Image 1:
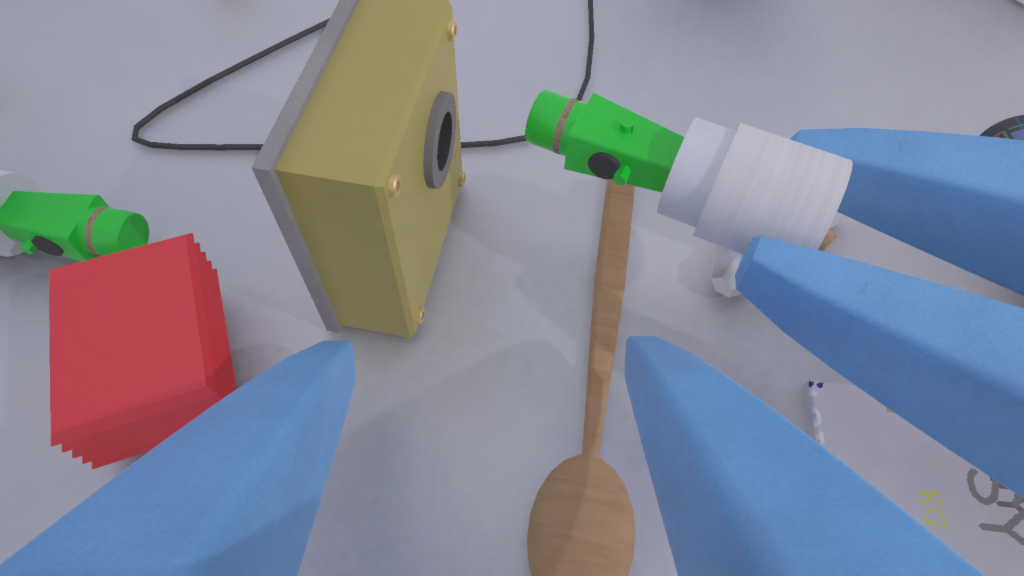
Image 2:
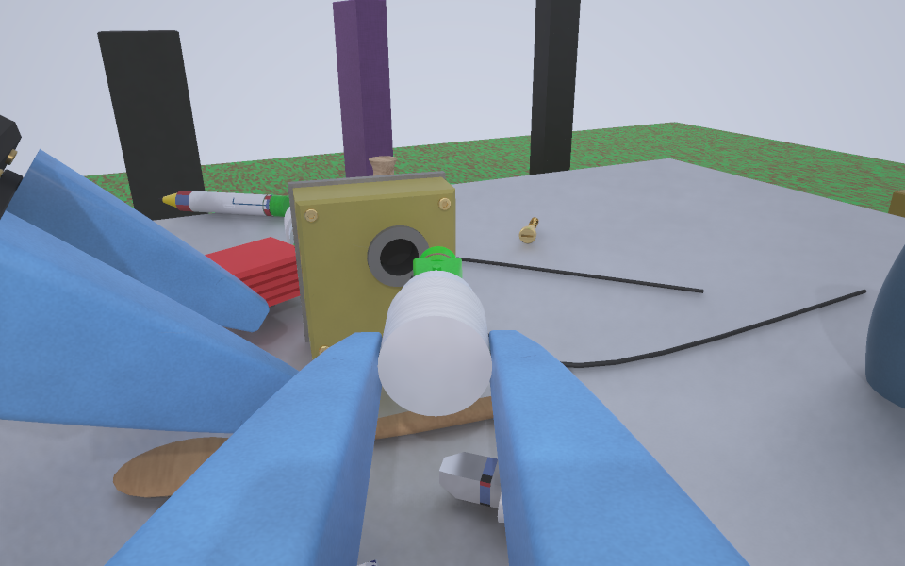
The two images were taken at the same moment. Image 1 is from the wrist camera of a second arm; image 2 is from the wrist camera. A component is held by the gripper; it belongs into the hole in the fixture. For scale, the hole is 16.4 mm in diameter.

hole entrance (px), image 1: (444, 141)
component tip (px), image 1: (536, 115)
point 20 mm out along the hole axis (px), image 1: (515, 152)
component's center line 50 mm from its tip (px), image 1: (710, 178)
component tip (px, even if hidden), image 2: (438, 264)
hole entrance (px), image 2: (399, 257)
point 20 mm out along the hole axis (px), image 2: (409, 274)
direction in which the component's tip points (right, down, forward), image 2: [-0.01, -0.37, 0.93]
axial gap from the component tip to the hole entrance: 24 mm
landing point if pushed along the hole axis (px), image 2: (423, 244)
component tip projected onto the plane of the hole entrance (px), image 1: (453, 103)
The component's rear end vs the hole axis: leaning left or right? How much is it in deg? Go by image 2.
left, 15°
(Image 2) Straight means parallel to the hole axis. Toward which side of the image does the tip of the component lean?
Right
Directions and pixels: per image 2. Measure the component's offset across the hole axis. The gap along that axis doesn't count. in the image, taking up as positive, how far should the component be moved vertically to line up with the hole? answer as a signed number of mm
-5 mm
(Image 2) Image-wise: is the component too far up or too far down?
Too far up
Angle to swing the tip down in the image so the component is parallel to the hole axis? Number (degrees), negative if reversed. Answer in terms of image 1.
11
